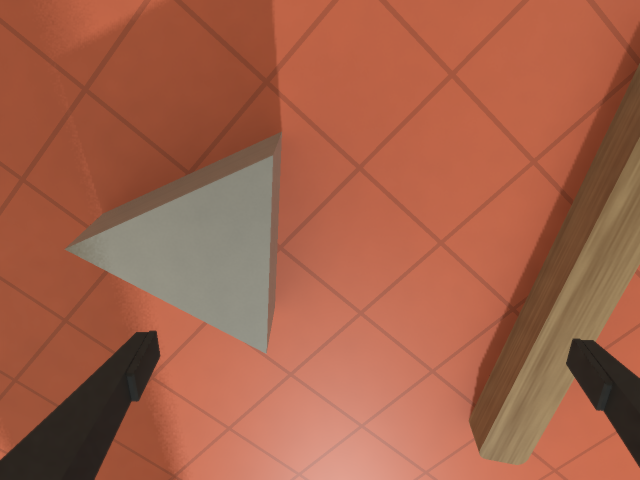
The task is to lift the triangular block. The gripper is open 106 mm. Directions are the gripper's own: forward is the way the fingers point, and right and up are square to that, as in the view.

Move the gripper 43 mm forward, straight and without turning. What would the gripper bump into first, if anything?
The triangular block
